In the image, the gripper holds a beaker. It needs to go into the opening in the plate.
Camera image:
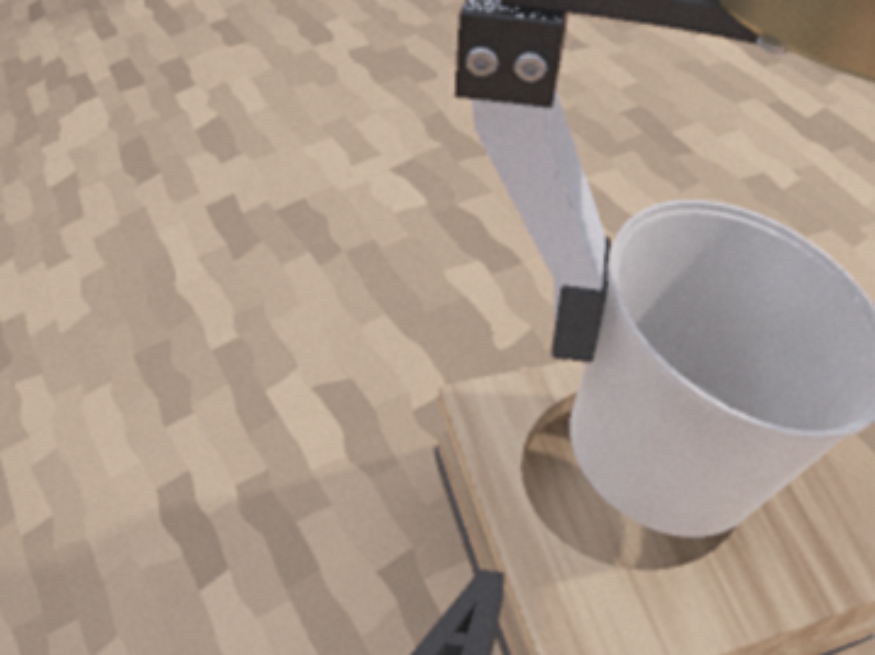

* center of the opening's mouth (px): [635, 470]
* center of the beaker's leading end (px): [669, 446]
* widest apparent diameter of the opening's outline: 228 px
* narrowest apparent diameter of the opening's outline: 181 px
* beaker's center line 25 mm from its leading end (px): [708, 387]
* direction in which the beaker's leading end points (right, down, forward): [-0.32, 0.54, 0.78]
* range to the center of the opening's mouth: 24.2 cm
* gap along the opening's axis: 11.4 mm
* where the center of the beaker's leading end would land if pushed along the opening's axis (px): [660, 472]
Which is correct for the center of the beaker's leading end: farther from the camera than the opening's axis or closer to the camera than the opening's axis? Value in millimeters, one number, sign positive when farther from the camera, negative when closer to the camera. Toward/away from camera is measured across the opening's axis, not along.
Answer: 2.0
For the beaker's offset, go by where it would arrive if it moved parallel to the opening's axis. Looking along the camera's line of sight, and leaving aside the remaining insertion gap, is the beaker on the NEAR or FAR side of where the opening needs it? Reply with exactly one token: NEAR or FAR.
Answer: FAR
